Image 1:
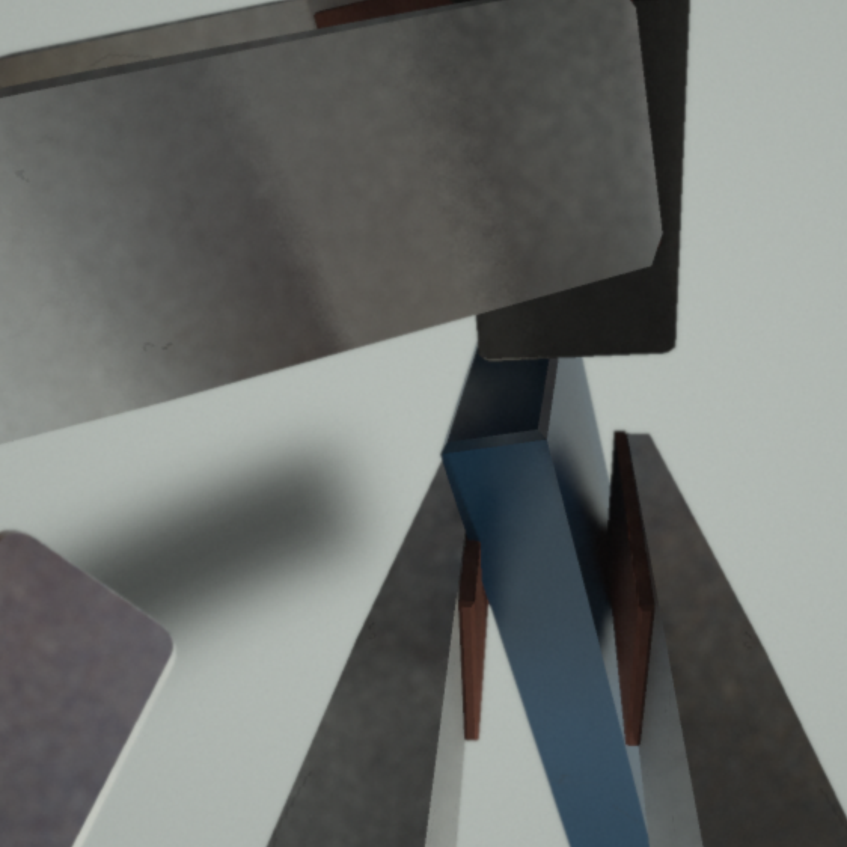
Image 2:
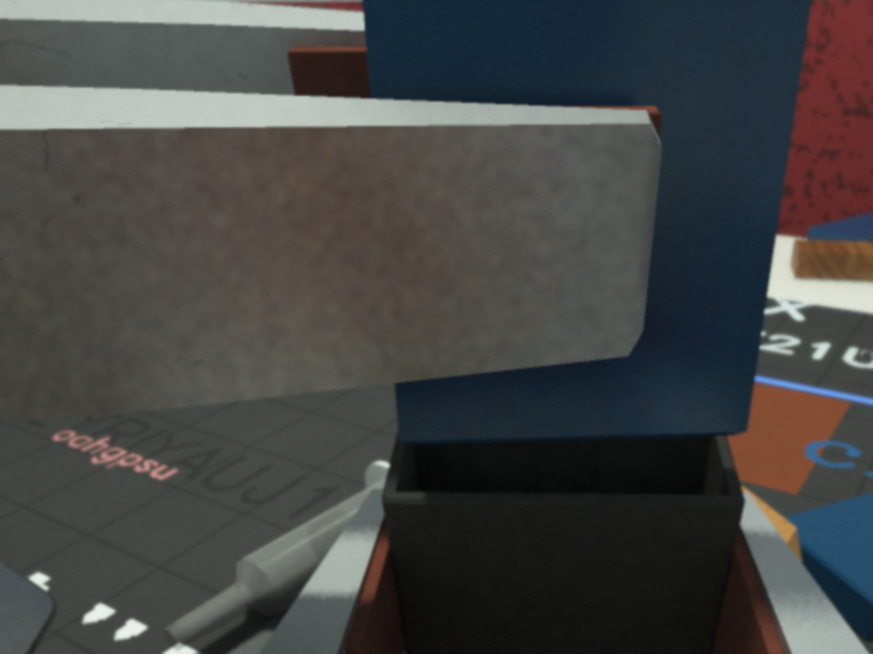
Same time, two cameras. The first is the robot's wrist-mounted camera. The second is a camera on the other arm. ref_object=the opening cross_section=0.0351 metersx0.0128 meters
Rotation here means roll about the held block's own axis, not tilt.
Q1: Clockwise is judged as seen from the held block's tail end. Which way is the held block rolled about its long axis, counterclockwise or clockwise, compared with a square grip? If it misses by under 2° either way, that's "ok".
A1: Counterclockwise
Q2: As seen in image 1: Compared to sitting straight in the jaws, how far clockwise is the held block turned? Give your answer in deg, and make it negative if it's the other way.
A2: 5
